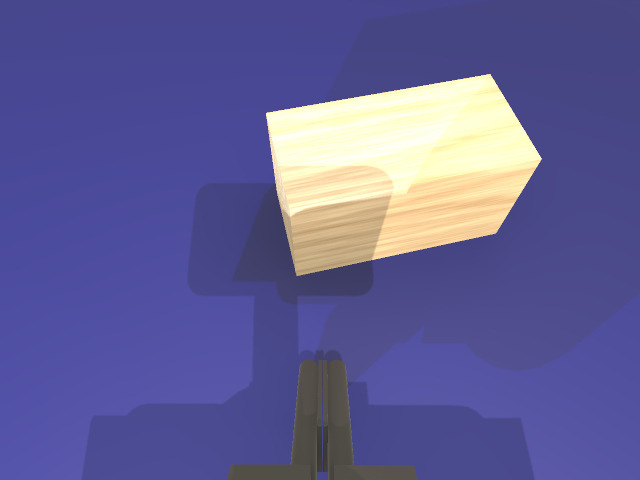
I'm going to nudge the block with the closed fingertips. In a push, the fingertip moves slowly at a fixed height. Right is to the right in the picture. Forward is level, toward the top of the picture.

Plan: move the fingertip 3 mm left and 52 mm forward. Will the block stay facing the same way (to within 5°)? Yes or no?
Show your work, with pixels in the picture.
The push goes from (322, 379) to (313, 232).
In the picture, it goes mostly up.
The center of mass is at (390, 178). Projected to the push's height, it's at (385, 203).
The push's line passes left of the center of mass.
Pushing up, left of the center of mass, turns it clockwise.
Answer: No

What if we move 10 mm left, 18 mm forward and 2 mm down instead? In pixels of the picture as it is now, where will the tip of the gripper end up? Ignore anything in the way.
(293, 324)

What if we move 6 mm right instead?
(342, 379)

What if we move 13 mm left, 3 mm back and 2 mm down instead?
(280, 390)

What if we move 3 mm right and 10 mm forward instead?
(331, 348)

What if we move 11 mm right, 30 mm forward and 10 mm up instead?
(358, 275)
